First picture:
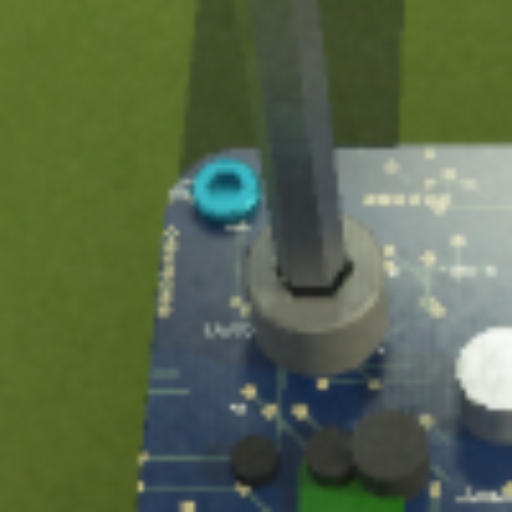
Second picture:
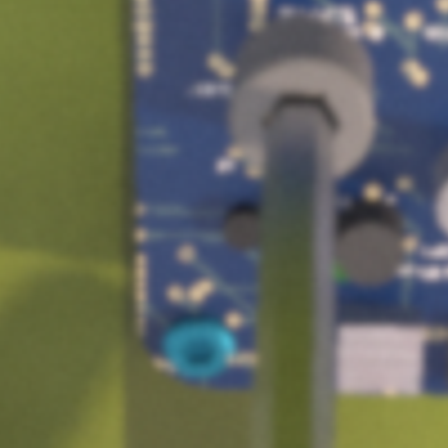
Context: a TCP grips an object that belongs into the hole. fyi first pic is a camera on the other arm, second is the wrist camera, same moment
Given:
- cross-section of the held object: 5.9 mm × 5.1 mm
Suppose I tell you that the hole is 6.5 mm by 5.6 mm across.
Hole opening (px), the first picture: (313, 267)
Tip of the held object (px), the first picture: (311, 263)
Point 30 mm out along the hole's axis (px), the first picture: (285, 53)
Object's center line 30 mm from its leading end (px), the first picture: (282, 47)
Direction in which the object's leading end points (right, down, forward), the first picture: [0.04, 0.57, 0.82]
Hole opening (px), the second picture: (301, 124)
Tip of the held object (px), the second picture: (299, 132)
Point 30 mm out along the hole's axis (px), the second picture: (296, 325)
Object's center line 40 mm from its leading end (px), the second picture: (292, 414)
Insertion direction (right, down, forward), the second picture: [-0.01, -0.65, 0.76]
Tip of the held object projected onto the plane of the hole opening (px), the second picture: (299, 126)
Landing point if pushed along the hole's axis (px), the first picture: (312, 269)
